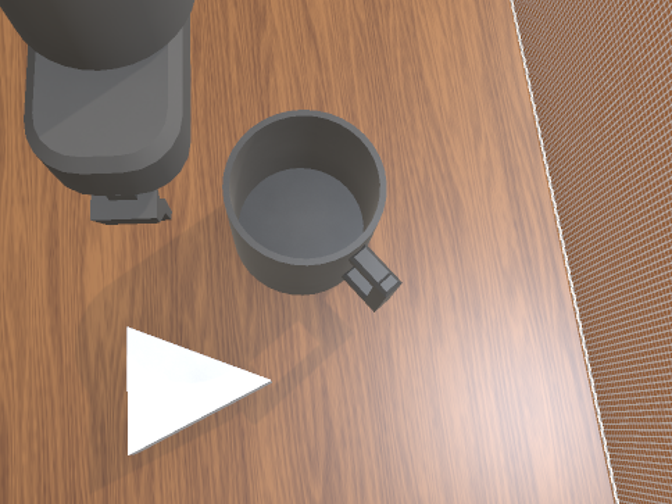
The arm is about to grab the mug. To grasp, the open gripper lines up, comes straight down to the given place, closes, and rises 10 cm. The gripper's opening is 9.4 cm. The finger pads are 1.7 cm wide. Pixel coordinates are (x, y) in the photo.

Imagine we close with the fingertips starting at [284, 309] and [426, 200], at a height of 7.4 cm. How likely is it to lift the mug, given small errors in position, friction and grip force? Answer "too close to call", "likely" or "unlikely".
unlikely
